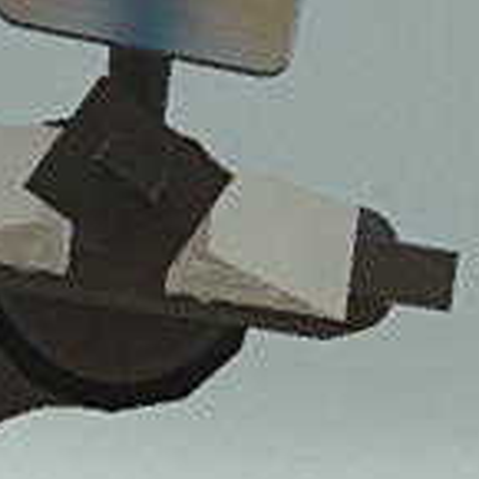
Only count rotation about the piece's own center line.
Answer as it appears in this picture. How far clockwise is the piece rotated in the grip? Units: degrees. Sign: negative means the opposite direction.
28

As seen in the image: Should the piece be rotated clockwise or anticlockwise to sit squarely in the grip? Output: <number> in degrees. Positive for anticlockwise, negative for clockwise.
28

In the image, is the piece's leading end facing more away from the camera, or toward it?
Toward
